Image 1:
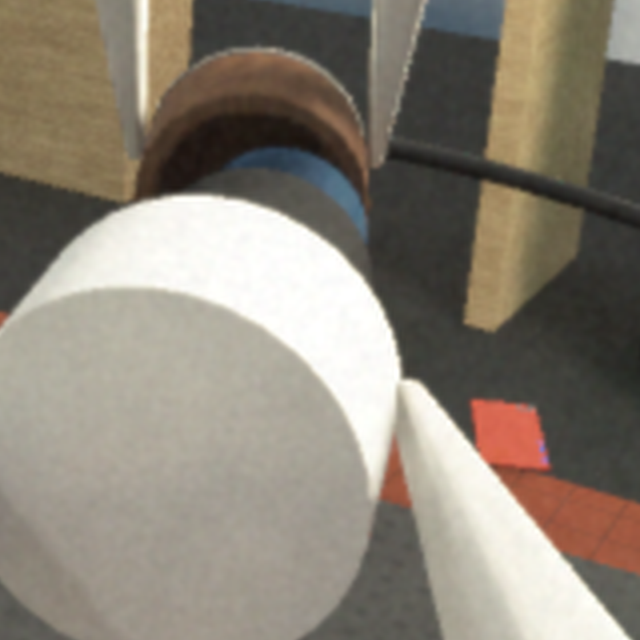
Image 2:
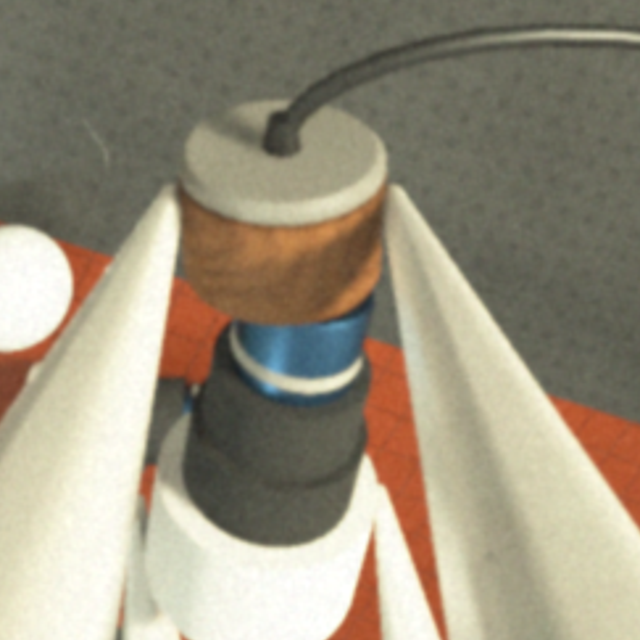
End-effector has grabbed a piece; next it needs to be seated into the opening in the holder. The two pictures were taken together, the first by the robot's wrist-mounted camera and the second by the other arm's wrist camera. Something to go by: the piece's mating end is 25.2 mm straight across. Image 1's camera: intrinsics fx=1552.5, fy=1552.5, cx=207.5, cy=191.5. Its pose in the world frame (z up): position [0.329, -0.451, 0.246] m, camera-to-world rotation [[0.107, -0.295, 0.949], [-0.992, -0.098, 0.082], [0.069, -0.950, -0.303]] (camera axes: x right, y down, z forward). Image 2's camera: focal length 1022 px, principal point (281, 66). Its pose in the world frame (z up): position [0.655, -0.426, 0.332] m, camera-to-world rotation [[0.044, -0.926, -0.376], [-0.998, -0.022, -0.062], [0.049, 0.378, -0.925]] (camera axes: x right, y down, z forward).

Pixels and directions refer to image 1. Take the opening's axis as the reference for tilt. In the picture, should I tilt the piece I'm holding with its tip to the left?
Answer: Yes
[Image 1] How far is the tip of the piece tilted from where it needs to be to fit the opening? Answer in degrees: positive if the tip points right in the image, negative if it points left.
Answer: +9.5°
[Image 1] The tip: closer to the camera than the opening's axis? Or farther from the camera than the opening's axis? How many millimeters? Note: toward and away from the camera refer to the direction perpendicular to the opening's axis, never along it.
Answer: farther, 0.6 mm
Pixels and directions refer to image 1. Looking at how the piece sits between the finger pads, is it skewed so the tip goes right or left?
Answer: right
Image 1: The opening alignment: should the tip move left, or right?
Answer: left
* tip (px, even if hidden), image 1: (283, 225)
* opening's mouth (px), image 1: (250, 204)
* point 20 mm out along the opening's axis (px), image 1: (245, 261)
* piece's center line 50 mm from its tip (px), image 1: (207, 378)
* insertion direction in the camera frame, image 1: [0.06, -0.38, 0.92]
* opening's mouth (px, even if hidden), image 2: (281, 259)
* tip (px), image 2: (309, 281)
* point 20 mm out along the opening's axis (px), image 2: (282, 343)
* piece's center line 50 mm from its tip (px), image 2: (267, 476)
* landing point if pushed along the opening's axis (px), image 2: (310, 257)
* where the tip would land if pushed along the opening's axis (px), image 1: (284, 210)
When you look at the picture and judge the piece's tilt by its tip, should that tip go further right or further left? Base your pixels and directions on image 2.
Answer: The tip should go further left.
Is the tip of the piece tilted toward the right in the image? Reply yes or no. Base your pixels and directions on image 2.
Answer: yes
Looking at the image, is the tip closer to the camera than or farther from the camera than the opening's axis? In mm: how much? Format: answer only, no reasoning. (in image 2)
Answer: farther, 0.9 mm
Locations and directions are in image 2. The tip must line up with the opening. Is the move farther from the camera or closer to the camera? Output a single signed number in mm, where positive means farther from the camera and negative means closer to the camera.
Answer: -0.9
